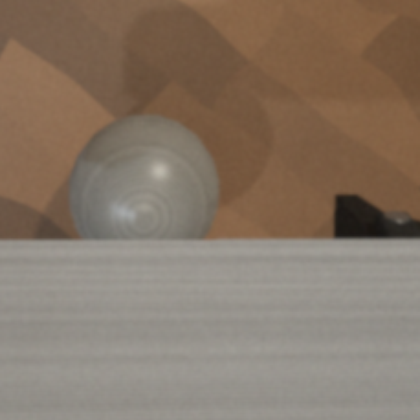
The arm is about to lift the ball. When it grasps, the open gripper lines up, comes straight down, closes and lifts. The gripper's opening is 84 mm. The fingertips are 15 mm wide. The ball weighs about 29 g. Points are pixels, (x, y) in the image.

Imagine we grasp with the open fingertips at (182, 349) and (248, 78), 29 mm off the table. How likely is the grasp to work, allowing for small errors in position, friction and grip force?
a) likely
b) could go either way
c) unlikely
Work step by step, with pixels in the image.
Way in: clear.
The fingers overlap it by 12 mm from their tips.
They only catch its edge, so the first finger pushes it aside.
Answer: c
